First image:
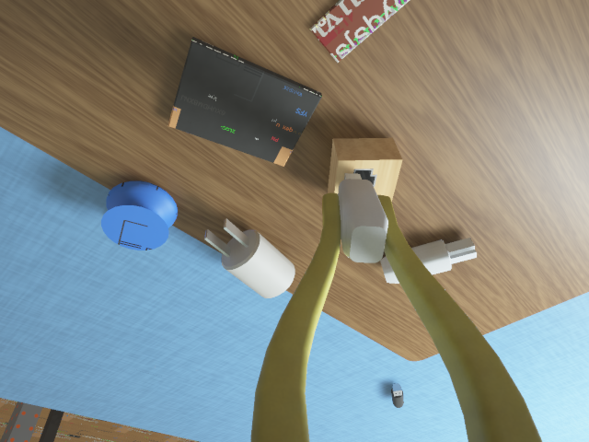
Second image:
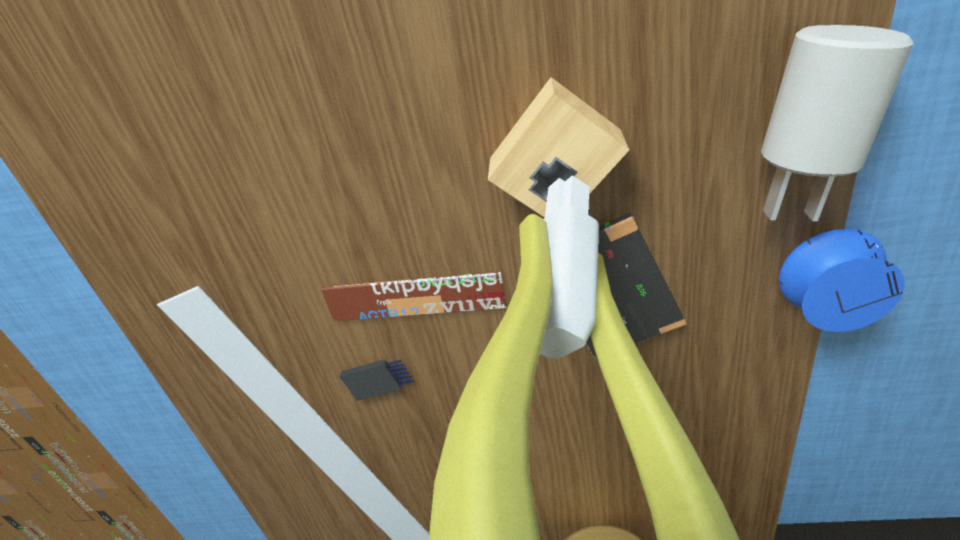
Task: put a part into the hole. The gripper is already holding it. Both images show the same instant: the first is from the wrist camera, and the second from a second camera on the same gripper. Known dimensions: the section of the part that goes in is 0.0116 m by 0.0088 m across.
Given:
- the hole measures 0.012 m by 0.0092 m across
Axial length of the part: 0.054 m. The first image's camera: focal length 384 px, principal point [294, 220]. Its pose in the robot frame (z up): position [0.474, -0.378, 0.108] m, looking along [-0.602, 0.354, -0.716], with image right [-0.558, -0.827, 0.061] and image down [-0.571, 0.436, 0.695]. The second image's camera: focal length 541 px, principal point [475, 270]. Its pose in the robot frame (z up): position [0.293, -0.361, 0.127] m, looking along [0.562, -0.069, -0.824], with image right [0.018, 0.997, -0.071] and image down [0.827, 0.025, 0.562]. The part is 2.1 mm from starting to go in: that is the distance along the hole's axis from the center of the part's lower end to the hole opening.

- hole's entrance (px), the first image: [361, 181]
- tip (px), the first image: [350, 185]
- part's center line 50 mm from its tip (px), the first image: [366, 239]
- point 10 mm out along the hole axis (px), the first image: [365, 195]
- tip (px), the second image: [568, 191]
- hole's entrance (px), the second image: [552, 181]
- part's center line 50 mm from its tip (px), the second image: [556, 331]
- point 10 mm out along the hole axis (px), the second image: [554, 195]
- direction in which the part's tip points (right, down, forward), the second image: [0.16, -0.78, 0.60]
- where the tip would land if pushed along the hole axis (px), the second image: [567, 188]
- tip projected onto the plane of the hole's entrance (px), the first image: [350, 182]
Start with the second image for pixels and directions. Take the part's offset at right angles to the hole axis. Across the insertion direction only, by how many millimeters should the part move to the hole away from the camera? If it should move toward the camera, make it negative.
-3 mm
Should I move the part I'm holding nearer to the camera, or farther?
I should move it nearer.
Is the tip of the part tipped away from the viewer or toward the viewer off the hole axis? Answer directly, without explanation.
toward
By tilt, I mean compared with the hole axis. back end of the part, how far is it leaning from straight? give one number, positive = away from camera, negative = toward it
+17°
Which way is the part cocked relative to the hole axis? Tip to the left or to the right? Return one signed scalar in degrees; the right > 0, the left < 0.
9
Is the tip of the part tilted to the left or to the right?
The tip is tilted to the right.
